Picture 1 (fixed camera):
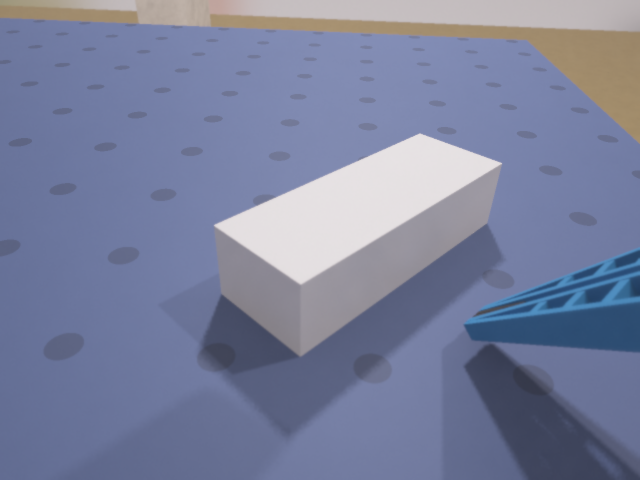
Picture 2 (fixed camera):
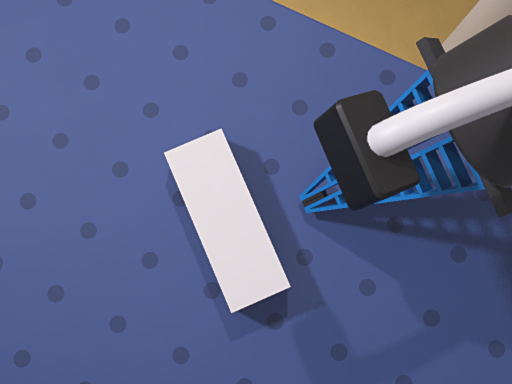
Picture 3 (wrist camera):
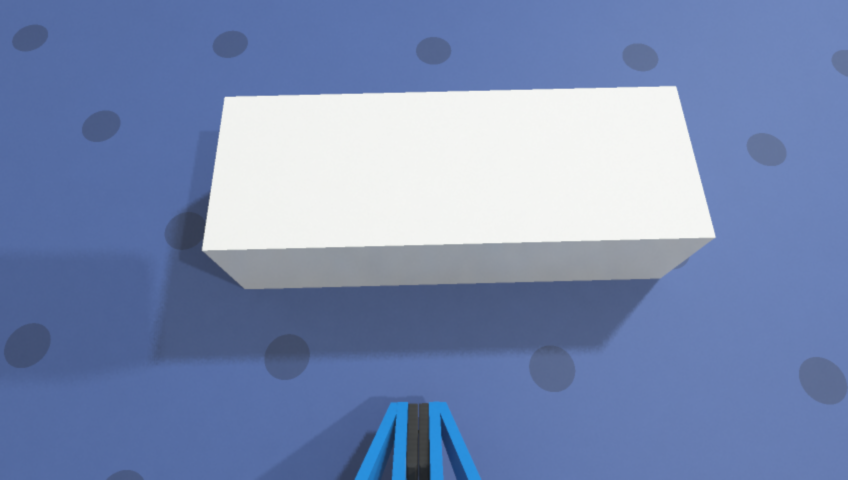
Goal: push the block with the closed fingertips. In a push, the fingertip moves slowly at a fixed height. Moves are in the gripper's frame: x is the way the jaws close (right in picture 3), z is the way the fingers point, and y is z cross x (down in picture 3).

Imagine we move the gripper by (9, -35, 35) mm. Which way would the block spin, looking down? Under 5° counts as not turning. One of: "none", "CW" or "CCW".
none

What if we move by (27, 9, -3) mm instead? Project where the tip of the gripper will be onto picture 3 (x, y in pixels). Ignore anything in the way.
(539, 452)

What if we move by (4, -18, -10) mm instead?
(436, 373)

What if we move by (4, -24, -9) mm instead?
(436, 345)
